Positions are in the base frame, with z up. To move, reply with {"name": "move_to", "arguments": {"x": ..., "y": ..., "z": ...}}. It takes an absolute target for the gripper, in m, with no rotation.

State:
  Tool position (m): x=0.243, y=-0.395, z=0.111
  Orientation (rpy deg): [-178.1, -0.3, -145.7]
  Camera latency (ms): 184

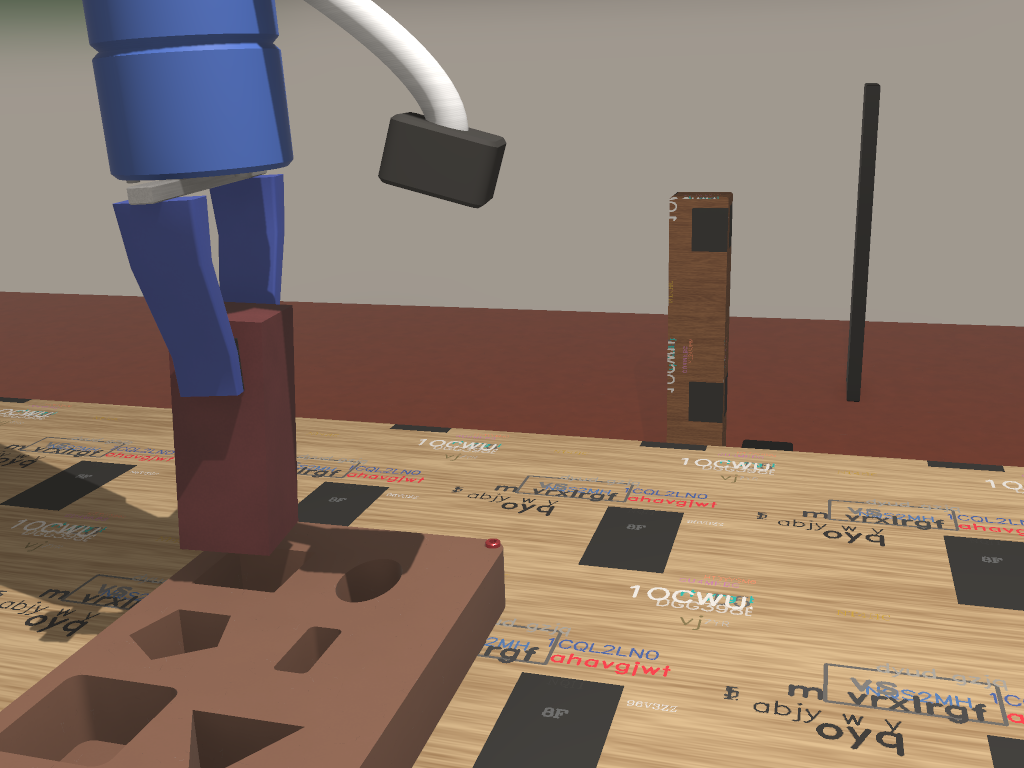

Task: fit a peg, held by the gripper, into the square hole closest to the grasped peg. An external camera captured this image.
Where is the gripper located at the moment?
x=0.243, y=-0.395, z=0.111
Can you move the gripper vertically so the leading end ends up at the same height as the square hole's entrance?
{"name": "move_to", "arguments": {"x": 0.243, "y": -0.395, "z": 0.096}}
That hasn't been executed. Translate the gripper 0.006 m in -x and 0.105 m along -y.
{"name": "move_to", "arguments": {"x": 0.237, "y": -0.500, "z": 0.111}}
